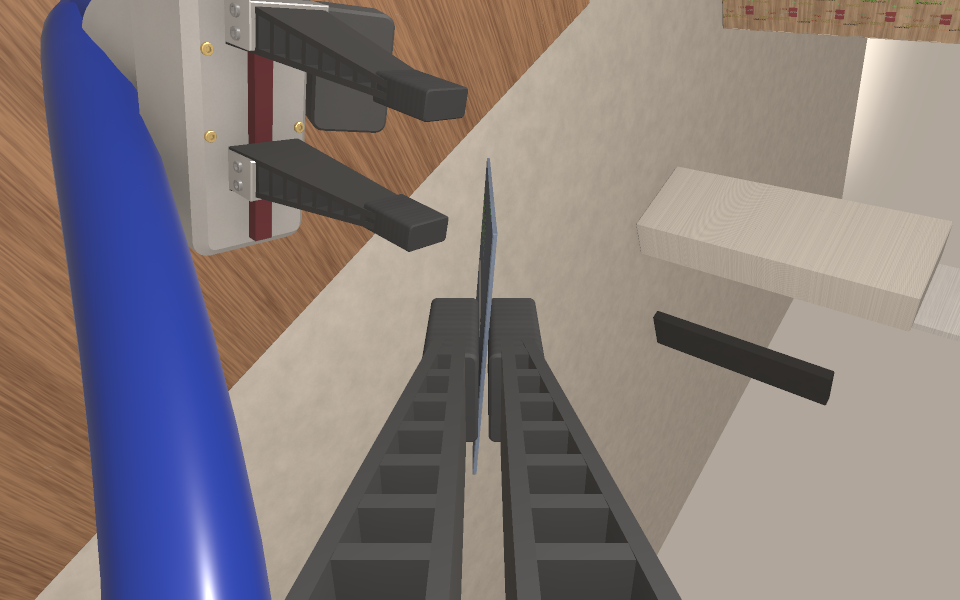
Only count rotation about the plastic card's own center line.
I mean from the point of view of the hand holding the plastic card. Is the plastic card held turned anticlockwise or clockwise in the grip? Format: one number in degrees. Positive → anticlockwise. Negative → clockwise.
-4
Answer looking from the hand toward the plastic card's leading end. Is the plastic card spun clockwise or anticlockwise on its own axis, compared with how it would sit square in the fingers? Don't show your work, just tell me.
clockwise
